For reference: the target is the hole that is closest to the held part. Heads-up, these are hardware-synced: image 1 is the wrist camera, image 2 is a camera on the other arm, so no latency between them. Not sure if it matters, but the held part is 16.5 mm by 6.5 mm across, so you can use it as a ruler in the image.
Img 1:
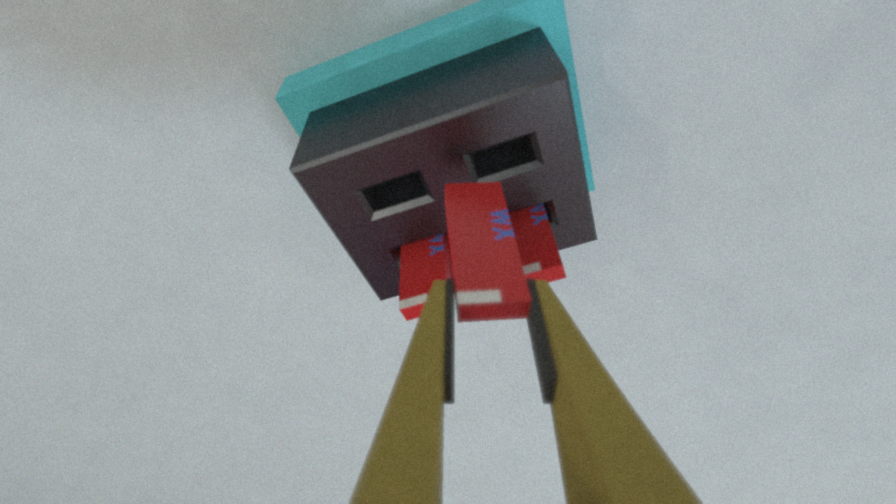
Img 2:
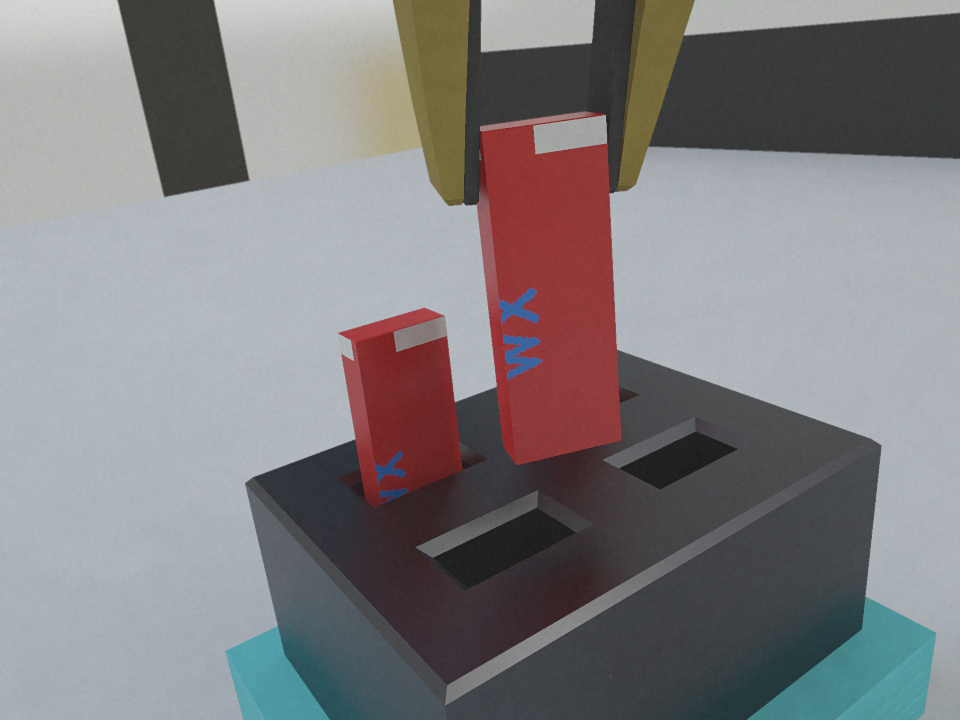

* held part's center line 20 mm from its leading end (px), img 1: (479, 234)
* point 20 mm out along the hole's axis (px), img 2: (493, 414)
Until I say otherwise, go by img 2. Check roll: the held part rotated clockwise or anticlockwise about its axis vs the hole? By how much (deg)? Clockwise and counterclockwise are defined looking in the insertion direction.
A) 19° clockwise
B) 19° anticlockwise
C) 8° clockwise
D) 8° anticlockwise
A
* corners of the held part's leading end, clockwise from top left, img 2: (503, 446), (603, 423), (621, 441), (516, 466)
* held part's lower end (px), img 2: (561, 443)
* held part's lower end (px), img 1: (472, 191)
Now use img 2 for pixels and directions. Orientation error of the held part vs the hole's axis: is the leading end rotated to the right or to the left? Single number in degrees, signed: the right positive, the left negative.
1
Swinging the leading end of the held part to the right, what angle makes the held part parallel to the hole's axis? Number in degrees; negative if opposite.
-1
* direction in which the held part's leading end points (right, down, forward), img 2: [0.11, 0.92, 0.37]
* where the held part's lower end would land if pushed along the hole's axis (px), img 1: (469, 171)
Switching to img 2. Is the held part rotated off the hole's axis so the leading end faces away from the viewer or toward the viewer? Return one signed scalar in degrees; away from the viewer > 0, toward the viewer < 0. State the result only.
0
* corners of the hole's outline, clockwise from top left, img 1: (469, 157), (531, 137), (538, 163), (478, 182)
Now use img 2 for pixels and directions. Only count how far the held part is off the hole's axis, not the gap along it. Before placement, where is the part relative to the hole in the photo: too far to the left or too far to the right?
It's too far to the right.
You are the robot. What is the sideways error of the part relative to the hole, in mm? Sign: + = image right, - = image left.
+9.5 mm
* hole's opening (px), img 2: (504, 535)
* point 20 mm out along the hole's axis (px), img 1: (513, 198)
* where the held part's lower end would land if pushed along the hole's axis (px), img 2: (565, 507)
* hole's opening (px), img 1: (504, 160)
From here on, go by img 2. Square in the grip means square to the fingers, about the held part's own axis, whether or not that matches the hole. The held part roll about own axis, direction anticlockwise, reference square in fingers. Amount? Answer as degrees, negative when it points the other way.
0
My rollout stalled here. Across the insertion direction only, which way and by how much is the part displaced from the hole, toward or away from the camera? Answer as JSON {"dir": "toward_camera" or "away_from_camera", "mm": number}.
{"dir": "away_from_camera", "mm": 6.5}
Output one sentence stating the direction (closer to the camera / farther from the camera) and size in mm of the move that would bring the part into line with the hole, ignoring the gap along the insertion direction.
Move it 6.5 mm closer to the camera.
